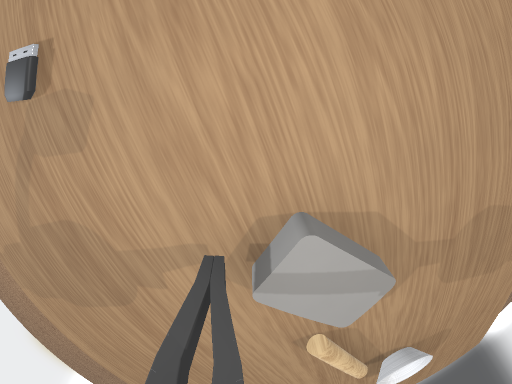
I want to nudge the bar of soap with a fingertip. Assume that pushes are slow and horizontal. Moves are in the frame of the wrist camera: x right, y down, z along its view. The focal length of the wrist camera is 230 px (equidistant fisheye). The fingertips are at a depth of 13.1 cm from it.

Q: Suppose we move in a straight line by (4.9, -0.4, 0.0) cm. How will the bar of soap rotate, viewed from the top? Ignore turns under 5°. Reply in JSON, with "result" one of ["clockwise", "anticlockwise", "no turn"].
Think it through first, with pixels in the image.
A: The push goes from (215, 264) to (297, 258).
In the image, it goes mostly right.
The center of mass is at (326, 278).
The push's line passes above the center of mass.
Pushing right, above the center of mass, turns it clockwise.
Answer: {"result": "clockwise"}

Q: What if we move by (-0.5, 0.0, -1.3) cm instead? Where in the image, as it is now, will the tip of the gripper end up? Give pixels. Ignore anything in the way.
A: (202, 270)

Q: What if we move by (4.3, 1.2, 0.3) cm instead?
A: (285, 280)
